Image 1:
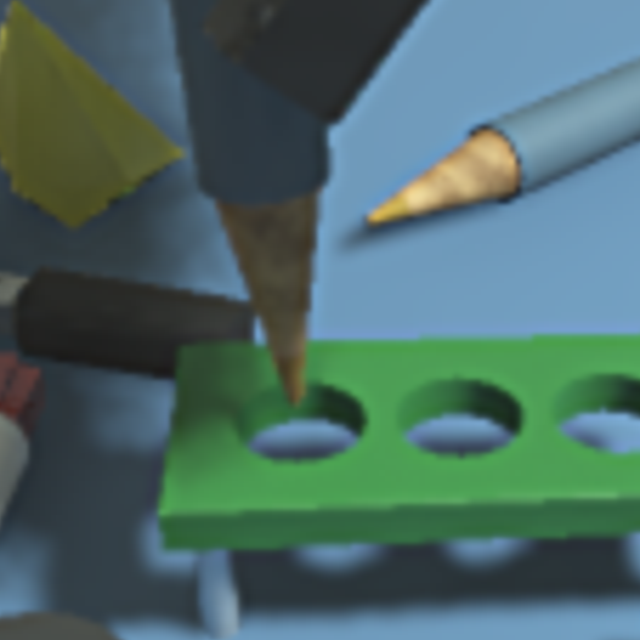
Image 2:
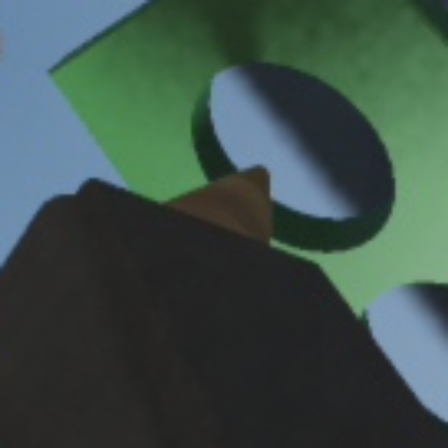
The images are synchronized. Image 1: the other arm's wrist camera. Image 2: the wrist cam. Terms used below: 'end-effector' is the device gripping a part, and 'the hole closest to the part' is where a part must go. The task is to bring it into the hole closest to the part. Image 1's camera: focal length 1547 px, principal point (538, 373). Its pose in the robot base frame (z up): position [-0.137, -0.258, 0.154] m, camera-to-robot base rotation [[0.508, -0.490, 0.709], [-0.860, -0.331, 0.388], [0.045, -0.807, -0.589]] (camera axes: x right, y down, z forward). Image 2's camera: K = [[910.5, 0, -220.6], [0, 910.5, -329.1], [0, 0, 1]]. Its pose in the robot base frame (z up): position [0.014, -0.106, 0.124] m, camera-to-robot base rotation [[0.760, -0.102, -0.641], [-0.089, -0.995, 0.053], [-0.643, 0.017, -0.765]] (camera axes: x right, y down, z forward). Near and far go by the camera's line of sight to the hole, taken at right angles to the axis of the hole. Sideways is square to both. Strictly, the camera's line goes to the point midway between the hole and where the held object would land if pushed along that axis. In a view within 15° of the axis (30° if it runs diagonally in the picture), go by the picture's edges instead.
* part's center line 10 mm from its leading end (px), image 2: (234, 214)
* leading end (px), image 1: (294, 401)
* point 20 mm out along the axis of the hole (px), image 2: (232, 262)

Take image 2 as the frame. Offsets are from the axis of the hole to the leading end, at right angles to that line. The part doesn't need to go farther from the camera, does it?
No, it doesn't.

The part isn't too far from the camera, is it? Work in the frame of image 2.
Yes, it is.
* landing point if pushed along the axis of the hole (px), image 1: (296, 427)
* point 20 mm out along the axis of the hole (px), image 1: (294, 296)
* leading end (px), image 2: (260, 174)

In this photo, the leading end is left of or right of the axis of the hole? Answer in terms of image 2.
left

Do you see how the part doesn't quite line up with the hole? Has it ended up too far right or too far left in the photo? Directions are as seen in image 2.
It's ended up too far left.
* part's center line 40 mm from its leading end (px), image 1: (257, 116)
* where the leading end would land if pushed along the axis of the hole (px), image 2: (271, 154)

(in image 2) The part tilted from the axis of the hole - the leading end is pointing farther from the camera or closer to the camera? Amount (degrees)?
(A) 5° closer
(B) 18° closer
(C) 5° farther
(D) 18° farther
C

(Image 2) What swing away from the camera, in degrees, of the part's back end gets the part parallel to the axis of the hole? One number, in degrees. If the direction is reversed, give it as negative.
5
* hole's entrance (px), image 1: (301, 421)
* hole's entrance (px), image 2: (286, 155)
